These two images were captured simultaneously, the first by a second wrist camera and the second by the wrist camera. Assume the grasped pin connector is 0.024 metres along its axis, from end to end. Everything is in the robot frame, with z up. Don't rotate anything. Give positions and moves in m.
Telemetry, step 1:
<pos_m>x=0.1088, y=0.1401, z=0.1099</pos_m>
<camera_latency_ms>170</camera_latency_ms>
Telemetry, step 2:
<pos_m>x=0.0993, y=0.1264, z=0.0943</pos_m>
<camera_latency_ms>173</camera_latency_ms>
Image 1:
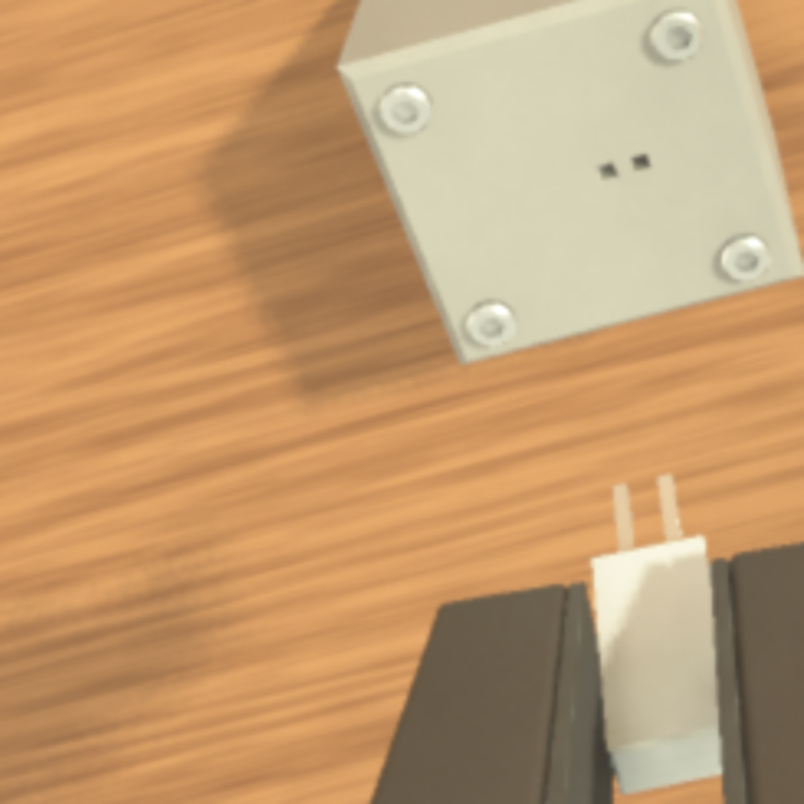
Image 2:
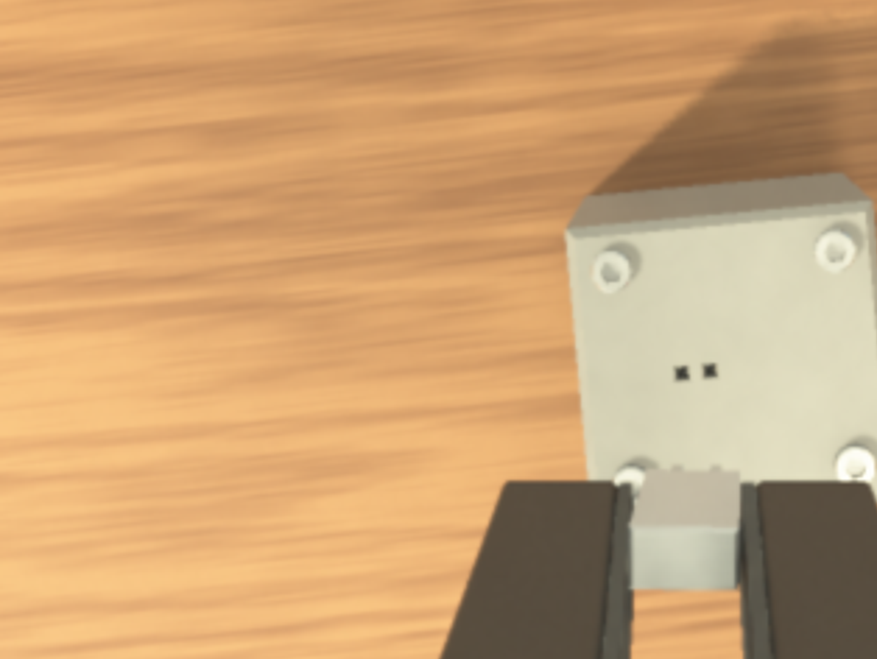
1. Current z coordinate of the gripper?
0.0943 m
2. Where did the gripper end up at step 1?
x=0.1088, y=0.1401, z=0.1099
